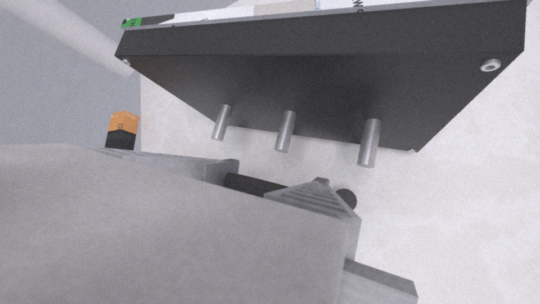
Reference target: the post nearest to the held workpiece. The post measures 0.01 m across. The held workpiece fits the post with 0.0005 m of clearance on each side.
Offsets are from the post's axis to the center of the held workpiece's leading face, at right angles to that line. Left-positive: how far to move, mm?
-2.1 mm
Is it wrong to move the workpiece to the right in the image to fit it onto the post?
No
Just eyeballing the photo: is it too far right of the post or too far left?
It's too far left.
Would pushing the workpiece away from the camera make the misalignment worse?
No
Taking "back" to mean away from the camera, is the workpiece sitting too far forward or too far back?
too far forward
